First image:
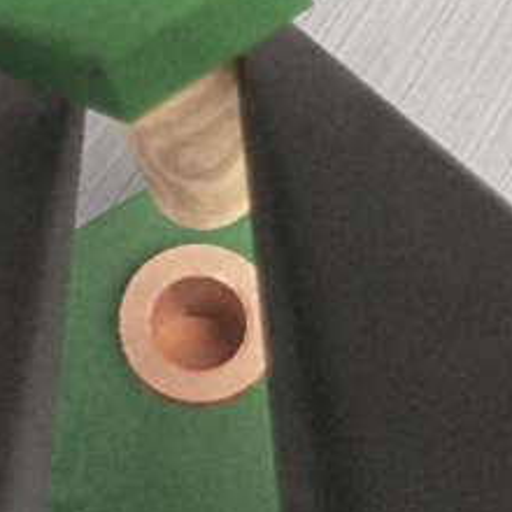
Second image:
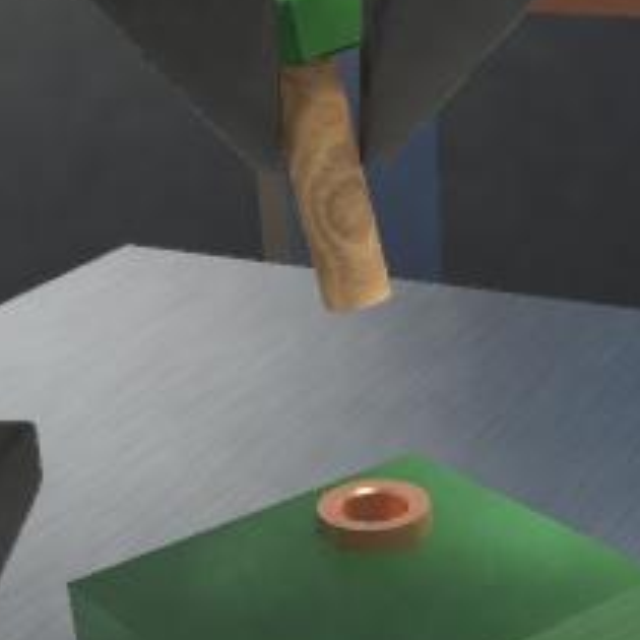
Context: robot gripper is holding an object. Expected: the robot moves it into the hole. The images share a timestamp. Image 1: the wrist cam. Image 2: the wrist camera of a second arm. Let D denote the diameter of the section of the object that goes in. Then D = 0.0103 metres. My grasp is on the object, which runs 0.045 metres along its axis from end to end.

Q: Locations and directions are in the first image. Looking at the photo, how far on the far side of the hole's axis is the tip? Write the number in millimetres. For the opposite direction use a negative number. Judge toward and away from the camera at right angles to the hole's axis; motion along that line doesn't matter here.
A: 5.2
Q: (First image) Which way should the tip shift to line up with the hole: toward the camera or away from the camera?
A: toward
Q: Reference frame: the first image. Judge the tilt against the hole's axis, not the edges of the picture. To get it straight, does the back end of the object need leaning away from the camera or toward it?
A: Toward the camera
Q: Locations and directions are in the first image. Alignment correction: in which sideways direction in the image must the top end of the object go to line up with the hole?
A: Right
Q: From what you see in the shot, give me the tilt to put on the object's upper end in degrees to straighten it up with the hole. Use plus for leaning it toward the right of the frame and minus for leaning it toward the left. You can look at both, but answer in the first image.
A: 10°
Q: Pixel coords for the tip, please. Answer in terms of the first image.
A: (205, 175)
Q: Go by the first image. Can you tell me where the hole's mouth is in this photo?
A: (198, 320)
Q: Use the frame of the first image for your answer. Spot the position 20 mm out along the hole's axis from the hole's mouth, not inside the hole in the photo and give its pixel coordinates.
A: (204, 269)
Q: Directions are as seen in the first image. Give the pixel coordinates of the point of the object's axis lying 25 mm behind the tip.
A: (157, 36)
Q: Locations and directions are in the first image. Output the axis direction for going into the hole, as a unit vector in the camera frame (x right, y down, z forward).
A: [0.00, 0.43, 0.90]
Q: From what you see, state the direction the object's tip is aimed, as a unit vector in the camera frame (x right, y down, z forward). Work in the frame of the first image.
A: [0.17, 0.47, 0.87]
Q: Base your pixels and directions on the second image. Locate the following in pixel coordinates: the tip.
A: (357, 299)
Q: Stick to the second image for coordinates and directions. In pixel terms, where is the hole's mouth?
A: (373, 504)
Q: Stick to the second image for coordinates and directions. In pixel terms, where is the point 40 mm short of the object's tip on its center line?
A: (291, 29)
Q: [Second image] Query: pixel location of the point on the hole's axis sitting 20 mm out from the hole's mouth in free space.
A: (366, 385)
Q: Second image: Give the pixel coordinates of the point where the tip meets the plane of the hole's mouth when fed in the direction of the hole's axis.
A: (369, 489)
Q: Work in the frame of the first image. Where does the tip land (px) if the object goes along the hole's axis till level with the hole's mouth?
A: (196, 274)
